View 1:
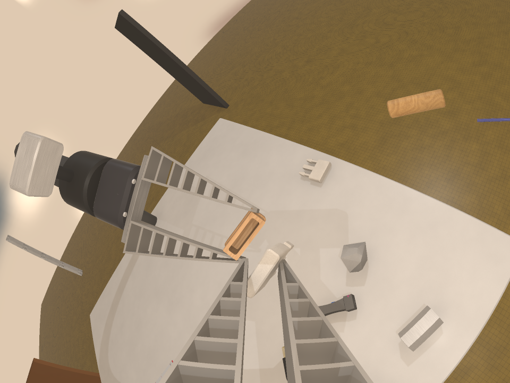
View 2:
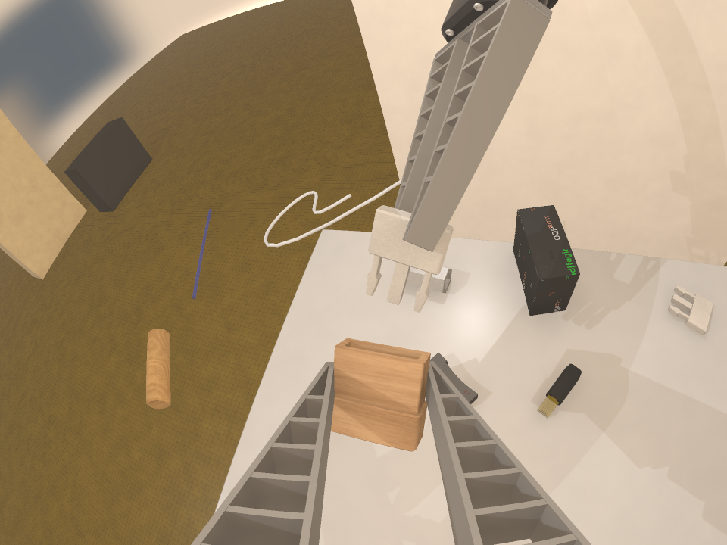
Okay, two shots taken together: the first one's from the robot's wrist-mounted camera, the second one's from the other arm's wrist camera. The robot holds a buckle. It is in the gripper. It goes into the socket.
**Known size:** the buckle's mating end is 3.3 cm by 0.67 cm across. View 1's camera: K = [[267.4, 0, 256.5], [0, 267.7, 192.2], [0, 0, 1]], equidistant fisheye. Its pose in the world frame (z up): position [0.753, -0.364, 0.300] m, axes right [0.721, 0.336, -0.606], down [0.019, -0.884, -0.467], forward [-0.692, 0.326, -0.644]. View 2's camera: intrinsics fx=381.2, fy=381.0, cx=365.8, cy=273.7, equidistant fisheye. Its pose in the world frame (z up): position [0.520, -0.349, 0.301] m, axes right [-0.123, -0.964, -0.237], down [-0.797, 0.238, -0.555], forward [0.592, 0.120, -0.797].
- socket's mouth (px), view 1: (243, 236)
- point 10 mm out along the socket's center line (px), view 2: (384, 328)

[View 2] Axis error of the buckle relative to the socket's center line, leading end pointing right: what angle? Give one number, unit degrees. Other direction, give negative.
-8
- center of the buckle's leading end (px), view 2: (394, 300)
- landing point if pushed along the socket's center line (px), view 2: (391, 330)

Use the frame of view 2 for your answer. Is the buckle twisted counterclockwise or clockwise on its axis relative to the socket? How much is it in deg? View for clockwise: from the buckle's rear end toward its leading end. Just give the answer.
counterclockwise, 4 degrees
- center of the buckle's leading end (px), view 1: (281, 257)

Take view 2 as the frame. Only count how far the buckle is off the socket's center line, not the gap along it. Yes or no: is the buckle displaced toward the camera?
No
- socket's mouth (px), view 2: (382, 350)
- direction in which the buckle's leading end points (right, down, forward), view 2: [-0.18, 0.85, 0.49]

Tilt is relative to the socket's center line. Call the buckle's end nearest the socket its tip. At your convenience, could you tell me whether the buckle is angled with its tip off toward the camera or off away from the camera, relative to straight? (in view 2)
Away

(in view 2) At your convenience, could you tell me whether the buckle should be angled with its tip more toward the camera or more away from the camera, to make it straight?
Toward
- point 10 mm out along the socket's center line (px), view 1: (243, 238)
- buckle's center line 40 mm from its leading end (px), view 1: (262, 272)
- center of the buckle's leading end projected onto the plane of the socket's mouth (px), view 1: (279, 253)
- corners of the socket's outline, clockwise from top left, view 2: (343, 345), (351, 341), (422, 353), (418, 359)

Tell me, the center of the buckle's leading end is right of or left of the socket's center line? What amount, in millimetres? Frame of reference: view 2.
right, 3 mm

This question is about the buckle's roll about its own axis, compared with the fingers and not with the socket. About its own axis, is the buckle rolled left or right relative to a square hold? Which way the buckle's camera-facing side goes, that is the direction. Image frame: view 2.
left

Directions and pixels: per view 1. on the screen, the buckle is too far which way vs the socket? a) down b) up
a
